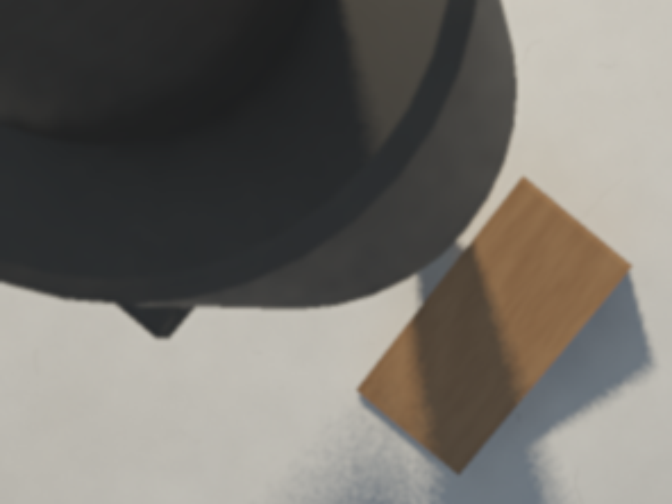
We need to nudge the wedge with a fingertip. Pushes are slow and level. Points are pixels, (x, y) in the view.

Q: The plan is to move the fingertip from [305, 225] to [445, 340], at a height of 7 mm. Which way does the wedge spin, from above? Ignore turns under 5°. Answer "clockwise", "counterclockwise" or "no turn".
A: counterclockwise
